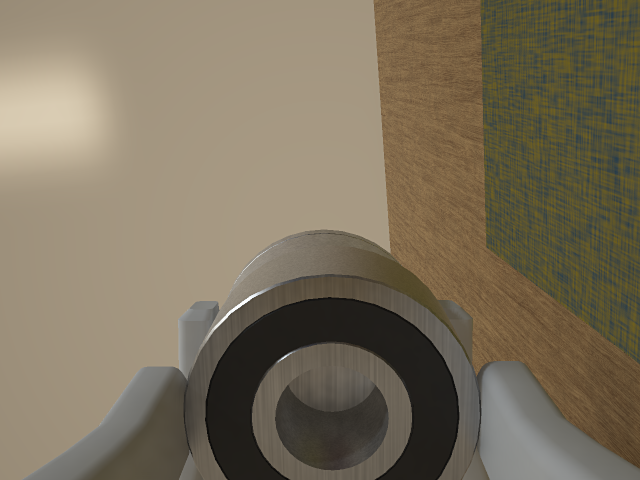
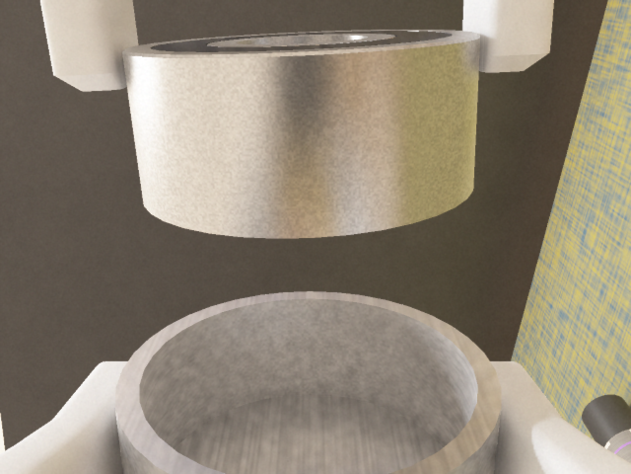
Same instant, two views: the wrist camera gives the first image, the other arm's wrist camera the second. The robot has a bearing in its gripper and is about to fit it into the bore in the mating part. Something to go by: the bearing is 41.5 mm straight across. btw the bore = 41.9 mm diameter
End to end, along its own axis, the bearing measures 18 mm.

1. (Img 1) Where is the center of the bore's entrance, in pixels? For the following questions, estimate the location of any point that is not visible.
[327, 366]

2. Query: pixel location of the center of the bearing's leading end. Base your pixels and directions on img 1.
[331, 367]

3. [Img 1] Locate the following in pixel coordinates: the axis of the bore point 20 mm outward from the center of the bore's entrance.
[331, 412]

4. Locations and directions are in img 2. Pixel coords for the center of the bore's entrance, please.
[308, 369]

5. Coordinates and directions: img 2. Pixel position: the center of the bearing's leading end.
[308, 182]

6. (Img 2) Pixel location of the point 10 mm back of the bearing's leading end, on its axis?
[304, 103]

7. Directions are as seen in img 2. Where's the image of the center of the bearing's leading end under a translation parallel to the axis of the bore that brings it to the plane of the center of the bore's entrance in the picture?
[308, 335]

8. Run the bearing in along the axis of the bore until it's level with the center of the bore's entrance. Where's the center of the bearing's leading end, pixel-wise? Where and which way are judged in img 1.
[326, 323]

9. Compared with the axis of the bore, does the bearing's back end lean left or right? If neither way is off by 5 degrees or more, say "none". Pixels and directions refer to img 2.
none

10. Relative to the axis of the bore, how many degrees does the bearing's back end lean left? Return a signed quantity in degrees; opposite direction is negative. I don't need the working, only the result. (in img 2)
2

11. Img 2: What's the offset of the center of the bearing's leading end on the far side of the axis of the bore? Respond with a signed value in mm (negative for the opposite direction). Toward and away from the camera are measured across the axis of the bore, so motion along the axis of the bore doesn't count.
9.0

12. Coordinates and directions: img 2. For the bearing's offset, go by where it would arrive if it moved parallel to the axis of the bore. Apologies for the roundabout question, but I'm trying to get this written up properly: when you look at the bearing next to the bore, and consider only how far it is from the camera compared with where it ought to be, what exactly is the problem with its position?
It's too far from the camera

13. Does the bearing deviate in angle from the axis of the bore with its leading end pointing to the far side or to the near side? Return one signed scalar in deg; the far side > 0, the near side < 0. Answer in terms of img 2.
0

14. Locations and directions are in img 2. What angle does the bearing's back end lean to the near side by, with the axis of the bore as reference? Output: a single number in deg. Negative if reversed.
0

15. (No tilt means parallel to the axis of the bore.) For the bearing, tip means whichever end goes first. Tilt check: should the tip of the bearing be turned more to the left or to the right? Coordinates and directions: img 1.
left

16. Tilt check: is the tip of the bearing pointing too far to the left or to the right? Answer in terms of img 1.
right
